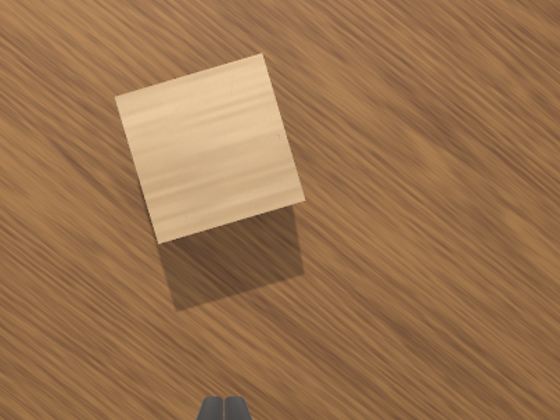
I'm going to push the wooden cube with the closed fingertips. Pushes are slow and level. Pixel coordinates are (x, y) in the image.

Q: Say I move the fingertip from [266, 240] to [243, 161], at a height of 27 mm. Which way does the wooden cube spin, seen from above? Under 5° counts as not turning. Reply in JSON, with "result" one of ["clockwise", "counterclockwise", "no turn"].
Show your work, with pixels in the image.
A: In the image, it goes mostly up.
The center of mass is at [211, 145].
The push's line passes right of the center of mass.
Pushing up, right of the center of mass, turns it counterclockwise.
Answer: {"result": "counterclockwise"}
